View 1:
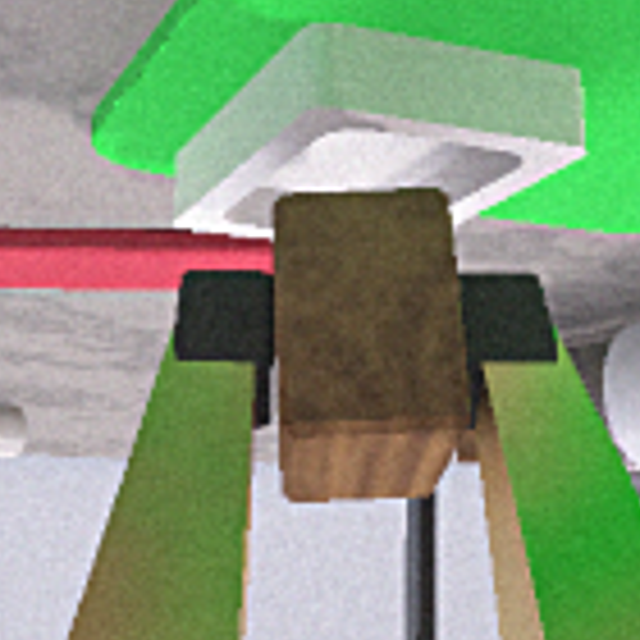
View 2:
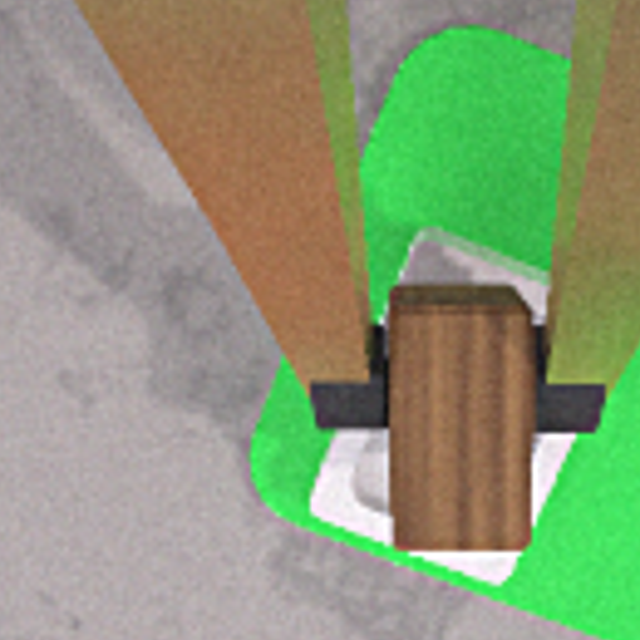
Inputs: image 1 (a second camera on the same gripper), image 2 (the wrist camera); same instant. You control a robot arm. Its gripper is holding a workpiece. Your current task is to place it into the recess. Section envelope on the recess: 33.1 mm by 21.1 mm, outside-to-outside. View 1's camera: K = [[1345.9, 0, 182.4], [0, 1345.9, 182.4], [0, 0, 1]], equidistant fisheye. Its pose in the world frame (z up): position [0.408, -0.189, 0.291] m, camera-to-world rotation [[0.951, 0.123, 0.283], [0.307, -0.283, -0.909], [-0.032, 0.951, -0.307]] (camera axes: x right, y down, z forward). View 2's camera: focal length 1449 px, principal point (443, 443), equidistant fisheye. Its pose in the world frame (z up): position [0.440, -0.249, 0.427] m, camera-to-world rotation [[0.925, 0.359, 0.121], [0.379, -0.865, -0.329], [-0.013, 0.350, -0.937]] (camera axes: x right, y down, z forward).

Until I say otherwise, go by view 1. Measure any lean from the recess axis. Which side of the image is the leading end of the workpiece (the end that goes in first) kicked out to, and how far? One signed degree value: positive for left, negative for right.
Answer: 3.7°

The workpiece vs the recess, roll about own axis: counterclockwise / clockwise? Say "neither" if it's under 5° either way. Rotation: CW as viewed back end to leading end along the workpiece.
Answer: counterclockwise

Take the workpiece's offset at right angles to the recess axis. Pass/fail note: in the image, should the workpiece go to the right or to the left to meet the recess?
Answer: To the right

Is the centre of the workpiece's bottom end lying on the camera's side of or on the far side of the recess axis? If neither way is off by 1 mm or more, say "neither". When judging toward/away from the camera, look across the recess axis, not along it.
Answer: camera's side

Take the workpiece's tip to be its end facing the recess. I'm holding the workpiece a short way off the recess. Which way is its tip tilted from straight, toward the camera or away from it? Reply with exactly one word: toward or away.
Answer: away

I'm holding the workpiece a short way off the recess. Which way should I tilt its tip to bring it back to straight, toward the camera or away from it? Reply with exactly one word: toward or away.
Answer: toward
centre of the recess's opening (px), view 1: (364, 191)
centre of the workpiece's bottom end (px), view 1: (353, 247)
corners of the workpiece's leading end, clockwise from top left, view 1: (282, 193), (437, 186), (412, 291), (282, 297)
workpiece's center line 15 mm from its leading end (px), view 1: (363, 398)
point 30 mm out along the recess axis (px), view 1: (364, 490)
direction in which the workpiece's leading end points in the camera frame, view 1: [-0.02, -0.90, 0.43]
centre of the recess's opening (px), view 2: (463, 418)
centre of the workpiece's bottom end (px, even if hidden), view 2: (452, 394)
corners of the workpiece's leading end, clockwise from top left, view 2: (396, 291), (508, 291), (505, 494), (397, 495)
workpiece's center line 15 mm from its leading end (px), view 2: (459, 419)
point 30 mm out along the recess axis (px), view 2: (463, 510)
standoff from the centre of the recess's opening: 7.4 mm
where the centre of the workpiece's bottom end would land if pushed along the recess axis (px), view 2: (452, 376)
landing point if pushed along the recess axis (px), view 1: (352, 173)

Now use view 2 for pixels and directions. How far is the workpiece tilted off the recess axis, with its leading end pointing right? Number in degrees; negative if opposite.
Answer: -3.3

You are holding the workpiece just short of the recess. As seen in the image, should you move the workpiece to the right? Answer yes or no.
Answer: Yes

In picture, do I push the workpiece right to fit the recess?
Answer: Yes
